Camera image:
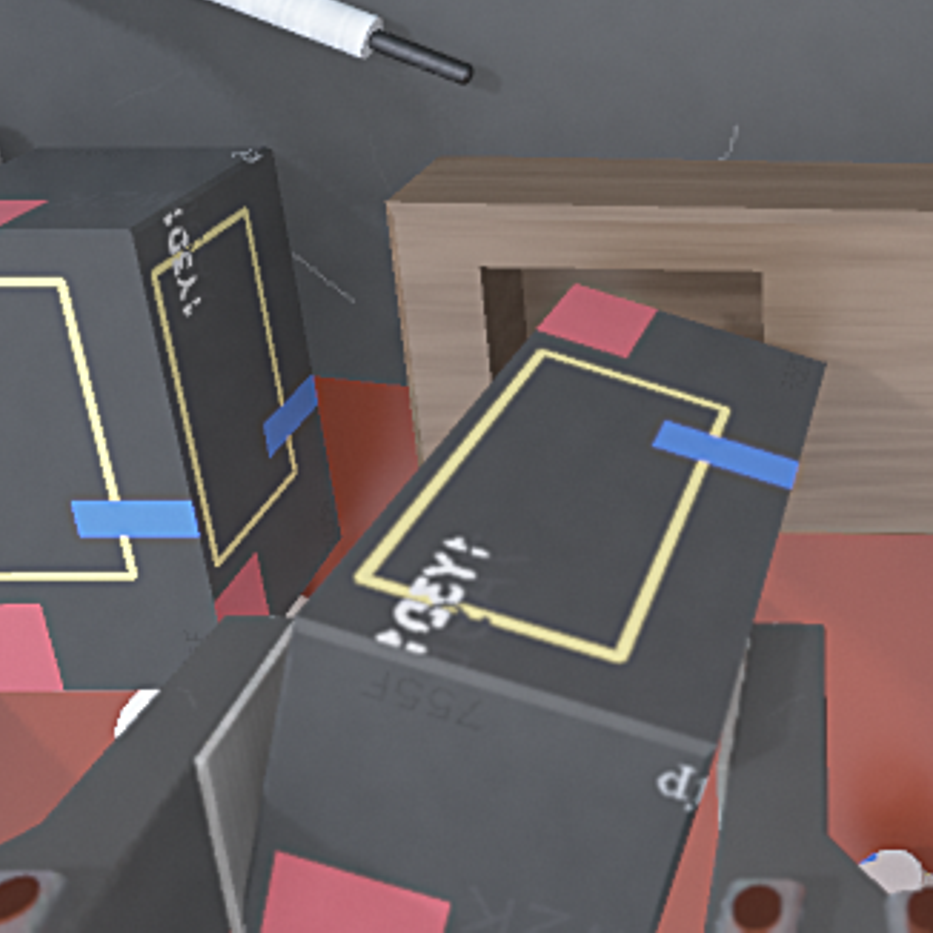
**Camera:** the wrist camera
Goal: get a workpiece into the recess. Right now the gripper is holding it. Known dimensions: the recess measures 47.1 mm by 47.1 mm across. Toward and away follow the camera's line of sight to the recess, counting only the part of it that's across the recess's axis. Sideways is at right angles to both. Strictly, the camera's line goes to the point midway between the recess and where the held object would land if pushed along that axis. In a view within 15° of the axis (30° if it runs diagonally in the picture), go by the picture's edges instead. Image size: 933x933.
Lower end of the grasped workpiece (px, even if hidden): (671, 431)
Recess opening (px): (628, 394)
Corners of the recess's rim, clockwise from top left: (479, 266), (762, 271), (766, 513), (503, 509)
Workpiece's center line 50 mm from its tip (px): (576, 622)
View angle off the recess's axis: 31°
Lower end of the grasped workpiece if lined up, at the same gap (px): (623, 407)
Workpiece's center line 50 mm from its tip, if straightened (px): (605, 629)
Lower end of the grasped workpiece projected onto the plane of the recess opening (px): (675, 417)
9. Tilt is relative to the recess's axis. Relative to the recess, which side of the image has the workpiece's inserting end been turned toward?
Right
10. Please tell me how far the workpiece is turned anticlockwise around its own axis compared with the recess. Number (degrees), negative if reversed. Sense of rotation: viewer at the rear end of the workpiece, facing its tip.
-16
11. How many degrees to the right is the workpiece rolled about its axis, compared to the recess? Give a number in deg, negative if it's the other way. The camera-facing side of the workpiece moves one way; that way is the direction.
16
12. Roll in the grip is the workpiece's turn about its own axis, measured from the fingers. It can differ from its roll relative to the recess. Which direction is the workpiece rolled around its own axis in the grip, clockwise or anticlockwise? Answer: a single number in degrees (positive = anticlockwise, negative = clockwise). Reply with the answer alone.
-16
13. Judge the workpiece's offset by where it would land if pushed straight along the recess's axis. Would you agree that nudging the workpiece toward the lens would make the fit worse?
No
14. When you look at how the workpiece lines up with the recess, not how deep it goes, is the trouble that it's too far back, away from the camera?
Yes
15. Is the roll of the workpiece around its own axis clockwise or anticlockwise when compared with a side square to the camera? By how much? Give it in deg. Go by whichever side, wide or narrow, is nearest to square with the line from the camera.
Anticlockwise, 9°
